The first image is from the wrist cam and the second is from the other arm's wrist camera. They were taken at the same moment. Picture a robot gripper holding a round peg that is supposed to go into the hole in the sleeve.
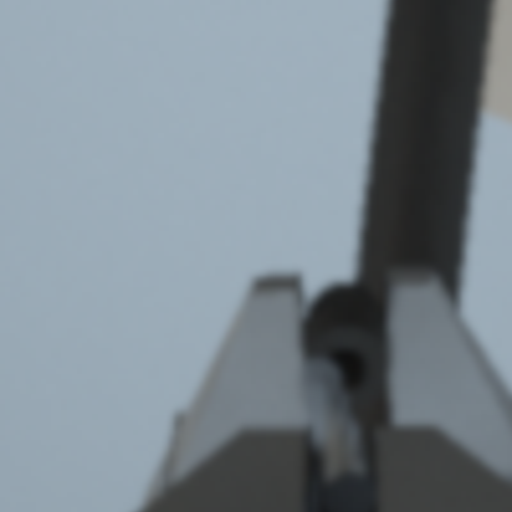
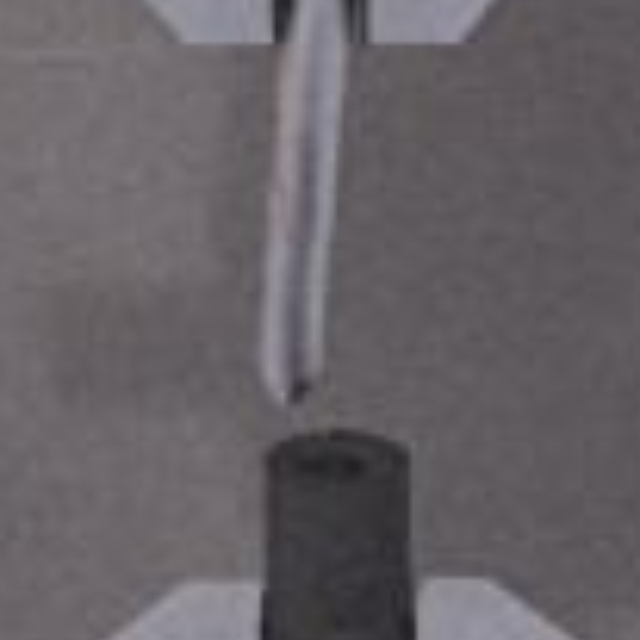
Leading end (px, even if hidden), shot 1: [315, 371]
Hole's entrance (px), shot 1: [346, 368]
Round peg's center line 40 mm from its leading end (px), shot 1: [344, 478]
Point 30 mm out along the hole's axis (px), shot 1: [348, 444]
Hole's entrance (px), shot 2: [336, 460]
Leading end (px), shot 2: [286, 399]
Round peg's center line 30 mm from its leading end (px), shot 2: [316, 44]
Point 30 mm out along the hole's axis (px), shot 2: [333, 110]
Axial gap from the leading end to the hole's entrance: 0.0050 m
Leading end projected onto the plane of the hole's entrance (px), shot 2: [287, 453]
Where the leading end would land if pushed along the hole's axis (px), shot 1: [316, 360]
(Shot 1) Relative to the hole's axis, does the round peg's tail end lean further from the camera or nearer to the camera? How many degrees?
Nearer, 1 degree
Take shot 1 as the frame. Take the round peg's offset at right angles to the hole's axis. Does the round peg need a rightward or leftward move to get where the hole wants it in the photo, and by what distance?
Rightward, 4.2 mm
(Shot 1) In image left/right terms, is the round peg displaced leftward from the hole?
Yes
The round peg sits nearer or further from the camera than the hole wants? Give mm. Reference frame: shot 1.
Nearer, 1.1 mm.
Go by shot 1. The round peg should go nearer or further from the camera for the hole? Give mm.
Further, 1.1 mm.
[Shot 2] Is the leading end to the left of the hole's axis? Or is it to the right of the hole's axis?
Left
